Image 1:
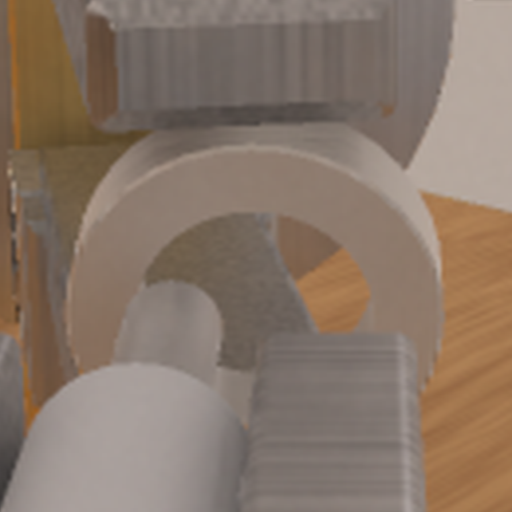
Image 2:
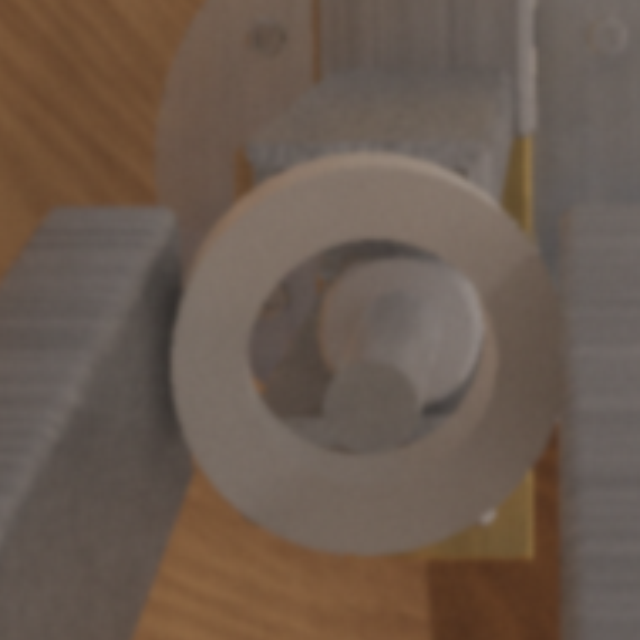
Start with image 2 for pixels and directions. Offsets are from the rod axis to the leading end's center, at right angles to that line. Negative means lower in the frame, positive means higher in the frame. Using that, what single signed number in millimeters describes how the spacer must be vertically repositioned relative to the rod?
-5 mm

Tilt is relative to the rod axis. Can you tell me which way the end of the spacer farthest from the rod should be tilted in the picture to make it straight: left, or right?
Left

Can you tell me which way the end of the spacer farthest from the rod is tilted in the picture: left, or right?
Right

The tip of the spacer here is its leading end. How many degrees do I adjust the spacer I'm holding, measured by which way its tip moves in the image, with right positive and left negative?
9°
